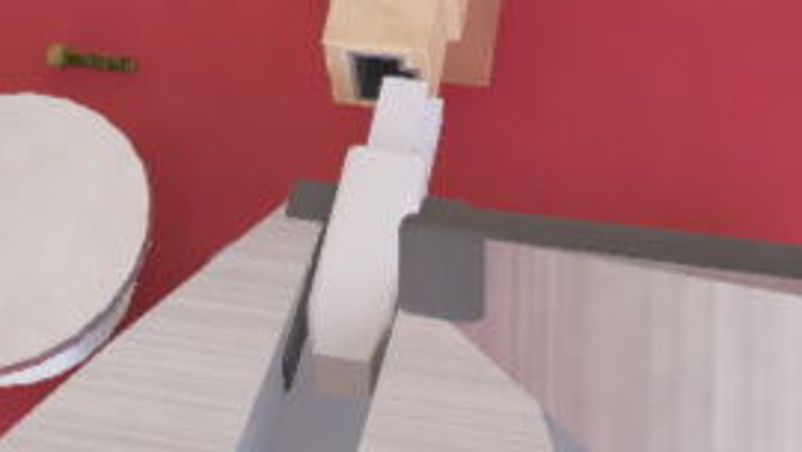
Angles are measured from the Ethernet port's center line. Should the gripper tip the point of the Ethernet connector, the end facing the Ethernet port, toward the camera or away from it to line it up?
Toward the camera
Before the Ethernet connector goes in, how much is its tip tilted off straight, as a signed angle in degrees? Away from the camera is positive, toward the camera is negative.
+9°
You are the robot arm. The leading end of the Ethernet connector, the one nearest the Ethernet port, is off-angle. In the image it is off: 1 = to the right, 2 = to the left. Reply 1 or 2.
1
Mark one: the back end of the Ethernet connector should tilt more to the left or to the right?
right
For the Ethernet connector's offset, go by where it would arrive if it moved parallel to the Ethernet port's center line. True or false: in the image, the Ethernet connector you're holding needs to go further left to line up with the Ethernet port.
True
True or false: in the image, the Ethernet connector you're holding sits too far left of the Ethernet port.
False
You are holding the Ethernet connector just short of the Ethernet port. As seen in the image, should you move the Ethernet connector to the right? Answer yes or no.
No
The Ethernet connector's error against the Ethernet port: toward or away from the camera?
Toward
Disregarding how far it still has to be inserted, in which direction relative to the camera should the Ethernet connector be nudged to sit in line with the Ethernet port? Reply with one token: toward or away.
away
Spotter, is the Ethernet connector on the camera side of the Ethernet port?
Yes
